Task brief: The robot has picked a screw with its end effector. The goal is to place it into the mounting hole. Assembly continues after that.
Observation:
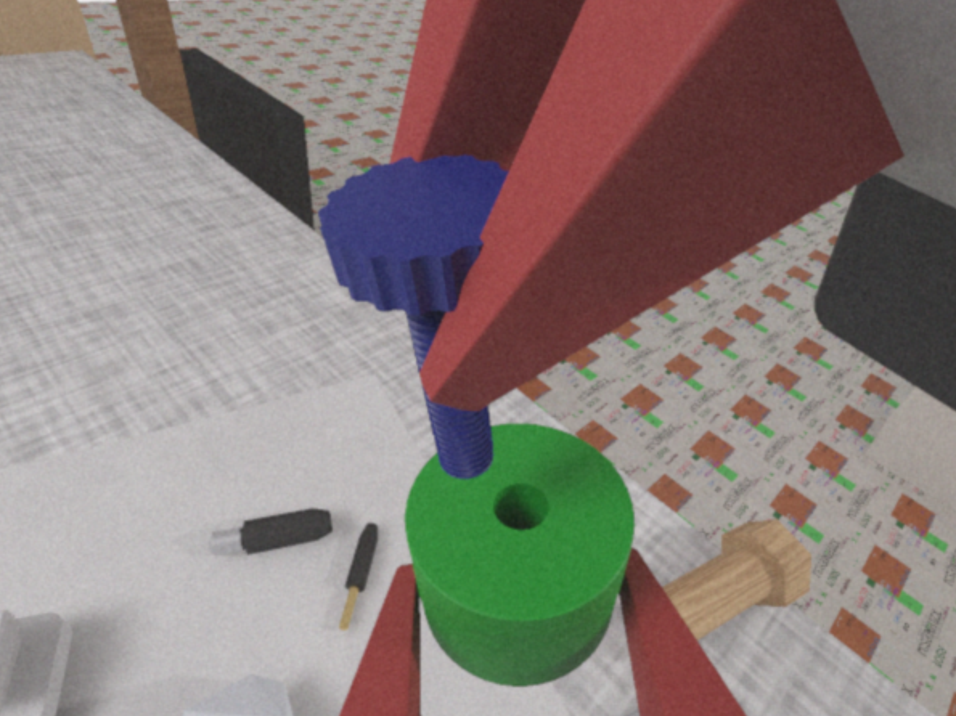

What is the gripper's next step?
Tilt the screw's rear end 2.7° right and 2.3° farther from the camera, pivoting on its tip. Move the screw 6 mm right and 2 mm farther from the camera. Then guide it straight in.
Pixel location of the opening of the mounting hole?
(520, 506)
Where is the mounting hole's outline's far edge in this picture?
(519, 483)
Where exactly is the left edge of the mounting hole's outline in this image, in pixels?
(493, 506)
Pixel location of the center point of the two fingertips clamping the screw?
(412, 341)
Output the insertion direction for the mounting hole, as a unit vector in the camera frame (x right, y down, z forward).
[0.01, 0.72, 0.70]
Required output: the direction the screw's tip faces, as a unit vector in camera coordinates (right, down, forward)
[0.06, 0.69, 0.72]
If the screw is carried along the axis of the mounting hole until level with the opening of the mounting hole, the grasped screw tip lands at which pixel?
(472, 522)
